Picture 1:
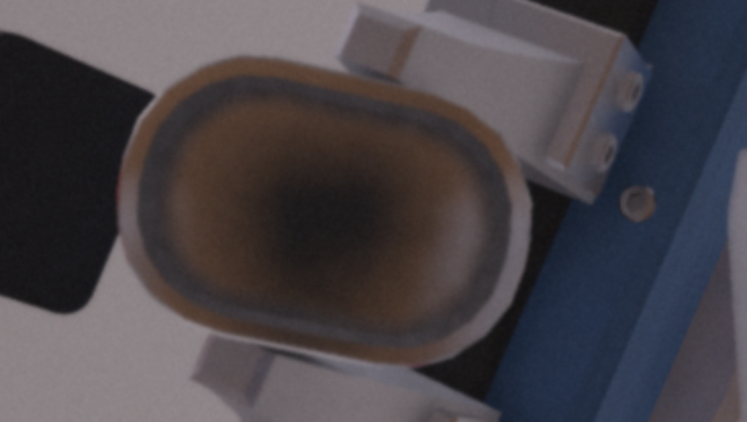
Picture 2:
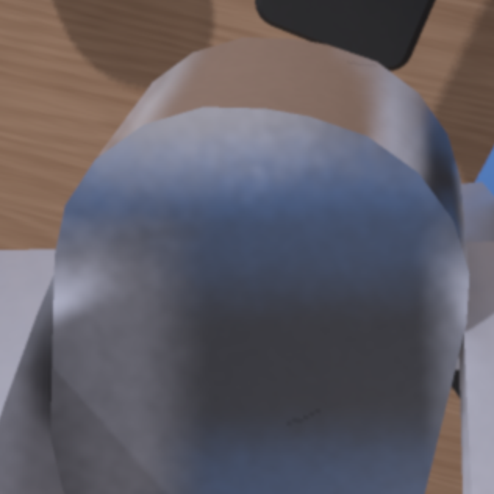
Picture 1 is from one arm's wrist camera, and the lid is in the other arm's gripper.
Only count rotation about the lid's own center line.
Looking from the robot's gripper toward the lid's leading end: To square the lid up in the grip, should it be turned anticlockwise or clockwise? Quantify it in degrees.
12 degrees anticlockwise

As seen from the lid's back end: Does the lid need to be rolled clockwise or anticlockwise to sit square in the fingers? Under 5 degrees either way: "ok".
Anticlockwise

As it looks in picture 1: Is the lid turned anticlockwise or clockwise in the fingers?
Anticlockwise
